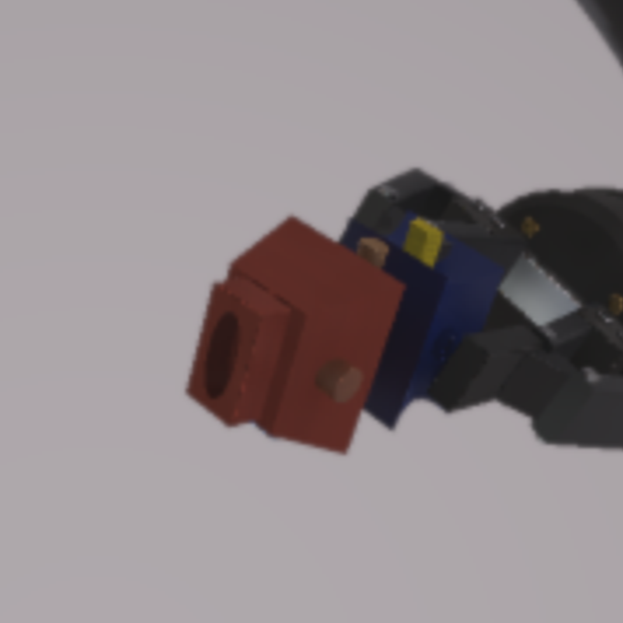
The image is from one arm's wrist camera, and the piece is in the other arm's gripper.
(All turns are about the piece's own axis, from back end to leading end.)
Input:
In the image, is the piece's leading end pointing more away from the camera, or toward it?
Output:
Toward
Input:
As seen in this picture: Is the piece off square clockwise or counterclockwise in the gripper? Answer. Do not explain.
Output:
Counterclockwise
